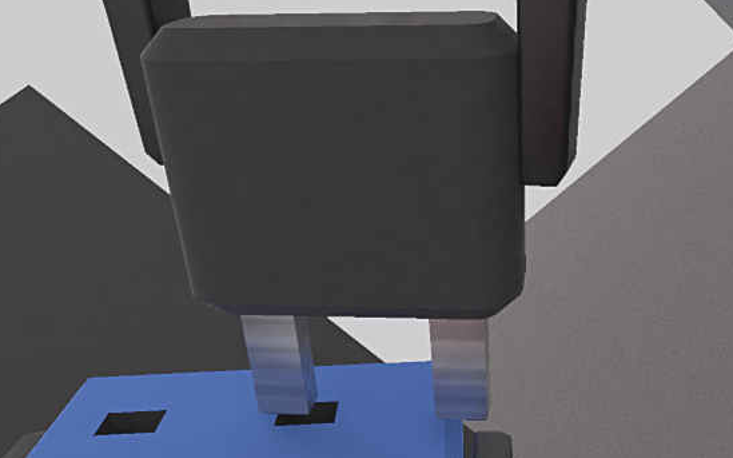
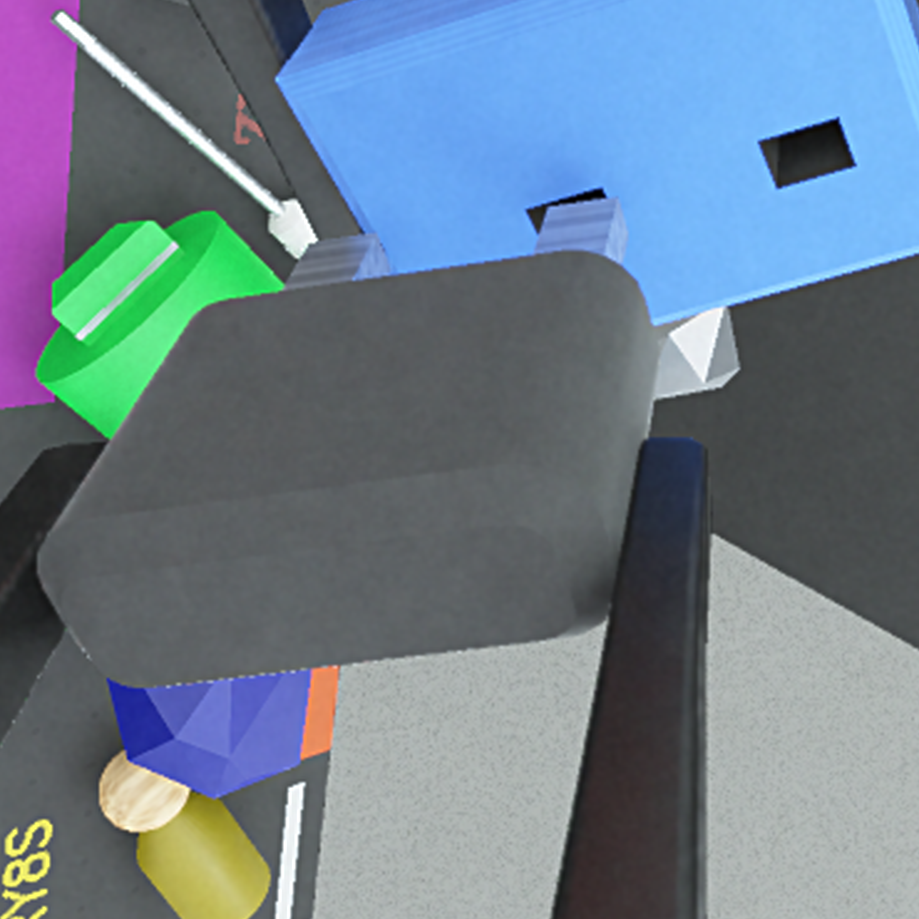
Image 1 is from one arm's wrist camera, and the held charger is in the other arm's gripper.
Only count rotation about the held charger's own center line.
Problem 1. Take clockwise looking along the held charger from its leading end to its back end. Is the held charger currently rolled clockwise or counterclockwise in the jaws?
clockwise
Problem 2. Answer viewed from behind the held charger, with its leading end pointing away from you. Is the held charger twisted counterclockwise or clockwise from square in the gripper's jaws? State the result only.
counterclockwise
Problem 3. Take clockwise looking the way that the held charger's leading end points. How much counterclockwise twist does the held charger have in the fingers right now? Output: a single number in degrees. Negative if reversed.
9
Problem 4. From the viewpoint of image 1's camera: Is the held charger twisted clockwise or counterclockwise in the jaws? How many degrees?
counterclockwise, 9°
